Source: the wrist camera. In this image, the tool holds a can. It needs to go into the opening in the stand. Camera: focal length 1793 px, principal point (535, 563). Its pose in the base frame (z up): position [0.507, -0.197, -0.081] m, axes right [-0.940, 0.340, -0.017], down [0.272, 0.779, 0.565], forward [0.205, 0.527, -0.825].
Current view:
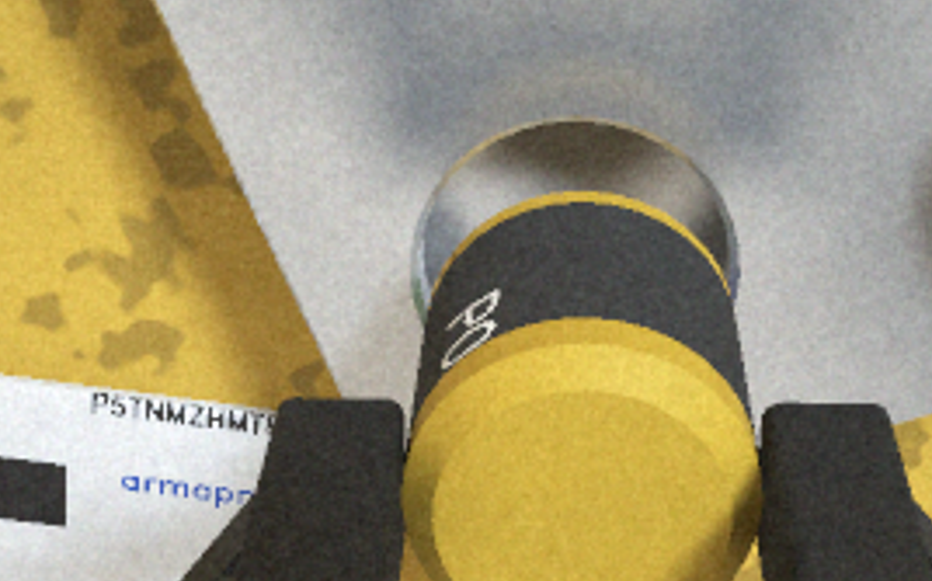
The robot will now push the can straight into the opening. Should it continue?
Yes. It's lined up and straight, so push it straight in.

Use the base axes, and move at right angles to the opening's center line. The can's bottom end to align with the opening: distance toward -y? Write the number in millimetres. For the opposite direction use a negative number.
-0.5

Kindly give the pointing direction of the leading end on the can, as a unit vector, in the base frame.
[0.00, 0.00, -1.00]

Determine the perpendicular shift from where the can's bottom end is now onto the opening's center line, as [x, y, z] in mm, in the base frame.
[0.6, 0.5, 0.0]
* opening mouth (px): (574, 275)
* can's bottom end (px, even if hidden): (580, 323)
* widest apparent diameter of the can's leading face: 250 px
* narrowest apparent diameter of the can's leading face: 224 px
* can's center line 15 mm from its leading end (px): (581, 427)
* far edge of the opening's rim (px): (575, 411)
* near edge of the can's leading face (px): (579, 206)
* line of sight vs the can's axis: 27 degrees
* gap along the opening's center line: 9.7 mm
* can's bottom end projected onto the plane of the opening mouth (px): (579, 266)
